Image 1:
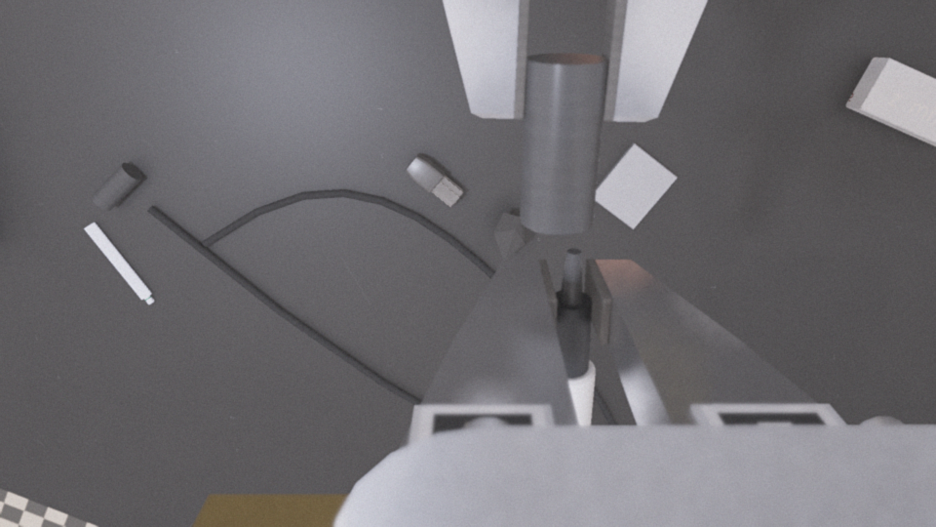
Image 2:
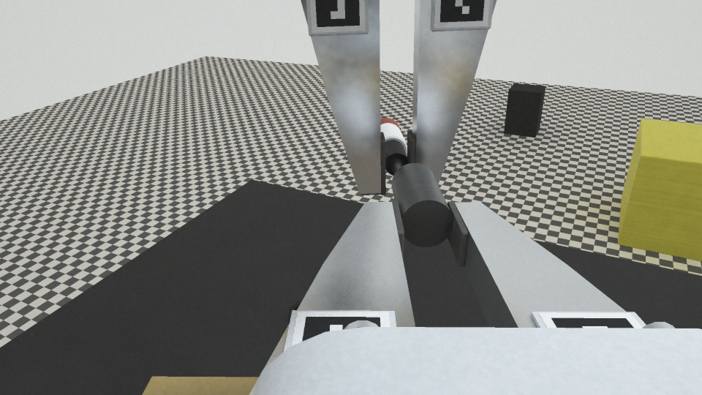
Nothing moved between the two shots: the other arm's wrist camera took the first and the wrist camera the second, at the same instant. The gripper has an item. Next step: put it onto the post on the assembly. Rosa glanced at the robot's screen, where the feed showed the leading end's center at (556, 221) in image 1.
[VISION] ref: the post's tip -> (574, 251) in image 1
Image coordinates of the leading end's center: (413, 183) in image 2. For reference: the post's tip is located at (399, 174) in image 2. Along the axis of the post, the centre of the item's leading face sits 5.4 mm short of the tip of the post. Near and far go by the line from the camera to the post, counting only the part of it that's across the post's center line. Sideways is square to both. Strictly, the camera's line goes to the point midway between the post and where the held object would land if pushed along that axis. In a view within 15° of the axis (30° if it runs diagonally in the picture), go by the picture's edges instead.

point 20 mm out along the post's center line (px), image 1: (581, 144)
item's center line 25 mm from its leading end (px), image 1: (565, 79)
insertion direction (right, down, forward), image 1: [0.01, 0.90, 0.44]
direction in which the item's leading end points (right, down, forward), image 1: [0.00, 0.90, 0.43]
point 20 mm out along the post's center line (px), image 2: (407, 198)
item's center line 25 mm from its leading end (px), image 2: (425, 218)
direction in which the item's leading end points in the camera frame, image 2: [-0.01, -0.39, 0.92]
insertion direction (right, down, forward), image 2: [-0.02, -0.38, 0.93]
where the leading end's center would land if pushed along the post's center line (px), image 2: (410, 177)
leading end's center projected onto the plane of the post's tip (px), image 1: (554, 249)
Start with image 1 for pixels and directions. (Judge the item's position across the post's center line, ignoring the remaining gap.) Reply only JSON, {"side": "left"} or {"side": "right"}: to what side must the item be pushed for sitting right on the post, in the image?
{"side": "right"}
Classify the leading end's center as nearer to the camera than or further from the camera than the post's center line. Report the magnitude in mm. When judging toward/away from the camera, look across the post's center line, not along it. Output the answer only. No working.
further, 0.5 mm
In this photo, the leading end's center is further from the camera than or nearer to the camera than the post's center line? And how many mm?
further, 0.5 mm
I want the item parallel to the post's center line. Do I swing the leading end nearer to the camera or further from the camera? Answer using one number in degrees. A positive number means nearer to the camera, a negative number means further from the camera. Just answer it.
-1
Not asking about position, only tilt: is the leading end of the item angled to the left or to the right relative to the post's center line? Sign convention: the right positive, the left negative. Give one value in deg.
0
